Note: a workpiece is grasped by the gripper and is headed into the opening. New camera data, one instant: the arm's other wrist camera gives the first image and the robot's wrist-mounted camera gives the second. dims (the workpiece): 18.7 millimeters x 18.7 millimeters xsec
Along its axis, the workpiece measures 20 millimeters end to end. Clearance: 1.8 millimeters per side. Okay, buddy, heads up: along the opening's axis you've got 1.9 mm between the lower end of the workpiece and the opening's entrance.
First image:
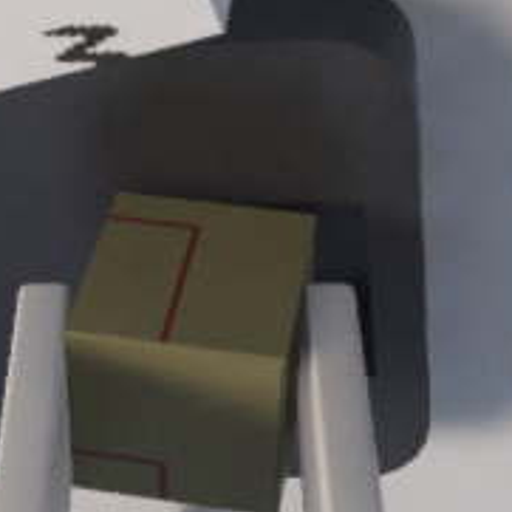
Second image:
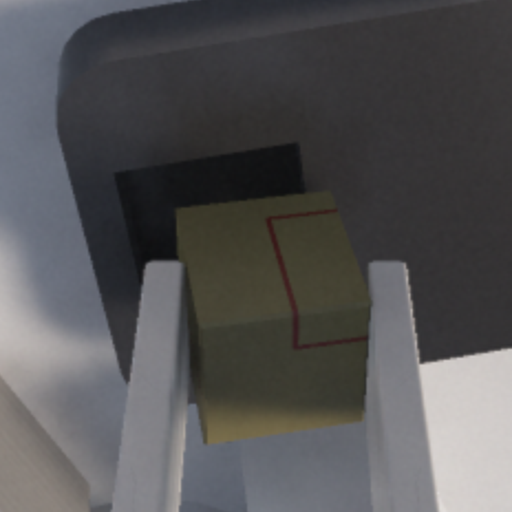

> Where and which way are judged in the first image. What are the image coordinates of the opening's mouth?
[256, 293]
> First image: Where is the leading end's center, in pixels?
[215, 278]
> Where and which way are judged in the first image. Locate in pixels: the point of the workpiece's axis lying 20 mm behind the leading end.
[174, 426]
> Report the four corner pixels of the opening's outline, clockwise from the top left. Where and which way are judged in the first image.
[130, 206], [364, 201], [376, 376], [160, 376]
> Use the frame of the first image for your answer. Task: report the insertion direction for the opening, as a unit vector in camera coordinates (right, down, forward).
[0.12, -0.55, 0.82]
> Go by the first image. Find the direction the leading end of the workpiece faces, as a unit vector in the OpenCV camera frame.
[0.19, -0.53, 0.82]
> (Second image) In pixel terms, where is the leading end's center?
[253, 257]
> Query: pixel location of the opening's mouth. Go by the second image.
[219, 229]
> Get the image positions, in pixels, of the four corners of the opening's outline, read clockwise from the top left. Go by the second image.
[113, 172], [299, 141], [317, 282], [146, 311]
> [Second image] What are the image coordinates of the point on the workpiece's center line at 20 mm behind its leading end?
[285, 374]
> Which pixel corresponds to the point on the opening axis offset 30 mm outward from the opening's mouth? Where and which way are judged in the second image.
[243, 411]
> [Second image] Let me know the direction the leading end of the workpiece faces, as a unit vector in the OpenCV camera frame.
[-0.19, -0.55, 0.82]
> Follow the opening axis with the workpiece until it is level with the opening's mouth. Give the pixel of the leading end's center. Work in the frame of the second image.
[252, 247]
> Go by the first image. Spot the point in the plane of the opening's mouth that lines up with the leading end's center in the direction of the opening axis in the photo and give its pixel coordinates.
[217, 265]
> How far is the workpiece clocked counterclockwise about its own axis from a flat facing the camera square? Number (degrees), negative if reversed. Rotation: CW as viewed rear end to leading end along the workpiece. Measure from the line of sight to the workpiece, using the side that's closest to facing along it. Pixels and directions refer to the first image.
11
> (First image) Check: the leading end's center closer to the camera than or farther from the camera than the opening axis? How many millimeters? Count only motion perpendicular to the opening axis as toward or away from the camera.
closer, 2.8 mm
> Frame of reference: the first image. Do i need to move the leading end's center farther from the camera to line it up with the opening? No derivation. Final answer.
yes
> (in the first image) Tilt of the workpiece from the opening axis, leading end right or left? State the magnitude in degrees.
right, 4°
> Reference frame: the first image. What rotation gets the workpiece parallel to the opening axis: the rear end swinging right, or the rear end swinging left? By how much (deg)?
right, 4°
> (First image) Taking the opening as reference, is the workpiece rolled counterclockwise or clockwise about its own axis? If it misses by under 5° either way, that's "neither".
clockwise
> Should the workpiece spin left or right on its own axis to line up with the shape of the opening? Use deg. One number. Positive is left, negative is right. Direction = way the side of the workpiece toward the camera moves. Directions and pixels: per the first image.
7
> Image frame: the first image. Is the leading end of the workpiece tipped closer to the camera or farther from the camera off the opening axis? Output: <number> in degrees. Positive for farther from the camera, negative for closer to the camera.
1
